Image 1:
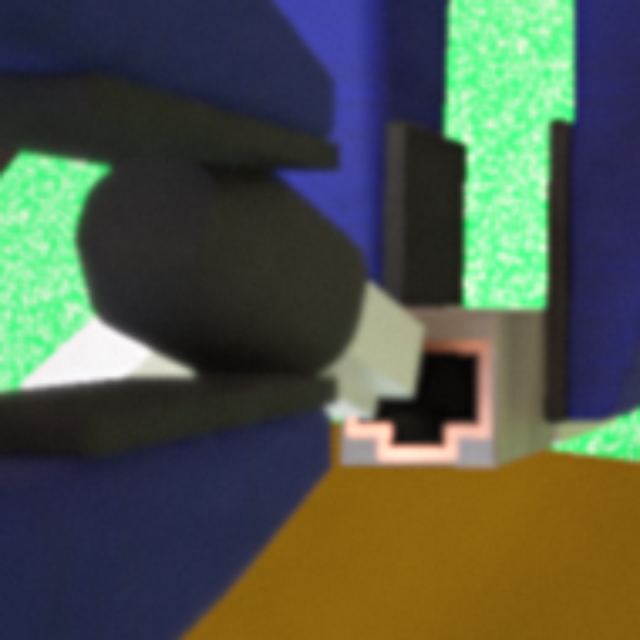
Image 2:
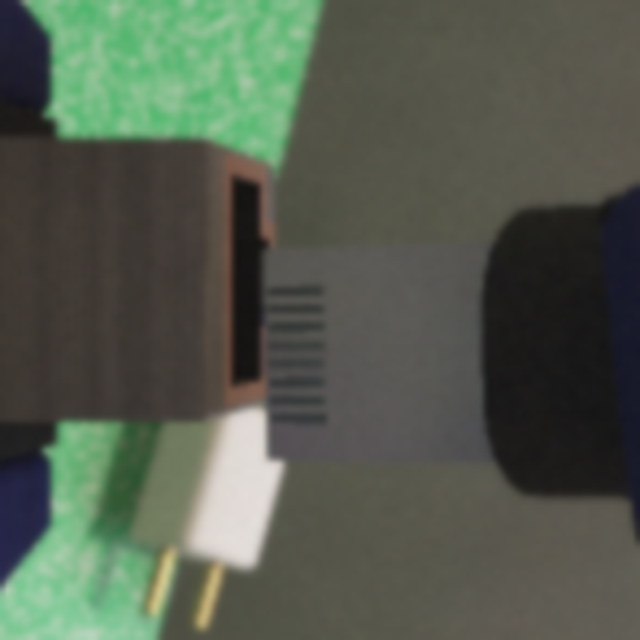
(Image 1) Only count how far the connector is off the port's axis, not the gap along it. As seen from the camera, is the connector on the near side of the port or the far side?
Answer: far

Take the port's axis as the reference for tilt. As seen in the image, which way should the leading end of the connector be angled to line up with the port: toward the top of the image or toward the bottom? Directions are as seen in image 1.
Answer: top

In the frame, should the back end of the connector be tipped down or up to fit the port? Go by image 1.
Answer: down

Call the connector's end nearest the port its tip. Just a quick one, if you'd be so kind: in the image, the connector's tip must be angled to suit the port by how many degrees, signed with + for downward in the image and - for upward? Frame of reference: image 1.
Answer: -20.5°

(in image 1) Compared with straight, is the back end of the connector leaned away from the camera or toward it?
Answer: Toward the camera

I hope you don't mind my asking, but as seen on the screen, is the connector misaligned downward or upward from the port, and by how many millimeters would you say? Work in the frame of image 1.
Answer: Upward, 3 mm

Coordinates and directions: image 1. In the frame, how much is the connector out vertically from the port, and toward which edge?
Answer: 3 mm, toward the top edge

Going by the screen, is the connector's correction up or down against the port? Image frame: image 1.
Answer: The correction is down on the screen.
